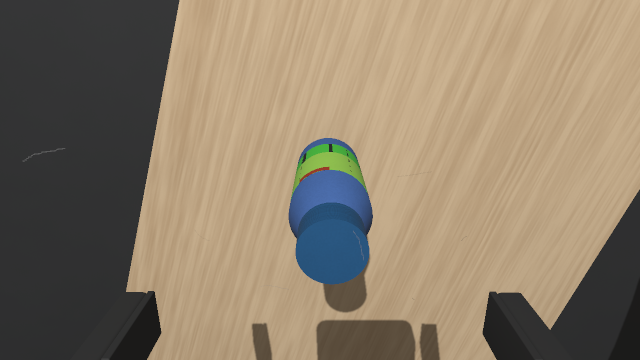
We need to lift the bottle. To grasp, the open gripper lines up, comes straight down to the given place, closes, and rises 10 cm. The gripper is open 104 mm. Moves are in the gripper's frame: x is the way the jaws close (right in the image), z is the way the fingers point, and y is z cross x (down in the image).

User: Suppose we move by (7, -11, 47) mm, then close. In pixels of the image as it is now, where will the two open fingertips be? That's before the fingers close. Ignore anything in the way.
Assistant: (215, 218) and (461, 218)

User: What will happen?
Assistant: It's held firmly, and lifts cleanly.
